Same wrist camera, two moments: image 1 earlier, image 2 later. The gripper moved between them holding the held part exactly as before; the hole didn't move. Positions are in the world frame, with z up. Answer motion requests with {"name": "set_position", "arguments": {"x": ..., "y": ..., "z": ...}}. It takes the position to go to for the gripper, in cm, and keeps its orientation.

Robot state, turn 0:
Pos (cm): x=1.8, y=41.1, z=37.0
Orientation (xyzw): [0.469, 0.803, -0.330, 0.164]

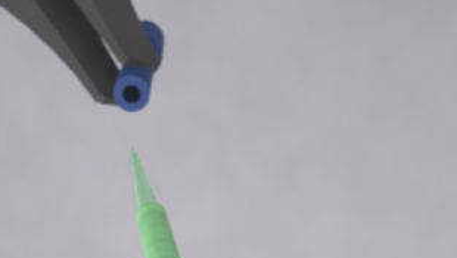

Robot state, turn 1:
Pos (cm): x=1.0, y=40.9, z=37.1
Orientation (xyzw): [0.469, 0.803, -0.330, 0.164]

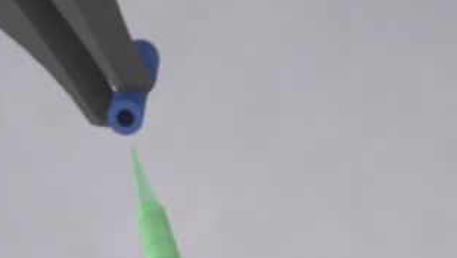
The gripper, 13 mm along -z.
{"name": "set_position", "arguments": {"x": 1.0, "y": 40.9, "z": 35.8}}
